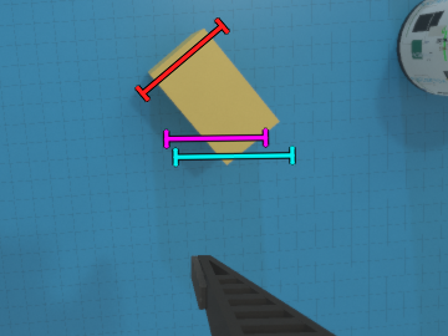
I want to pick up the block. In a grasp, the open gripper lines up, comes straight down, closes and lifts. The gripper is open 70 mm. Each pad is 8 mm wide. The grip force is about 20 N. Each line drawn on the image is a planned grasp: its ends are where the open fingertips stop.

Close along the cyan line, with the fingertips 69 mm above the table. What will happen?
The fingers miss it, and close on air.
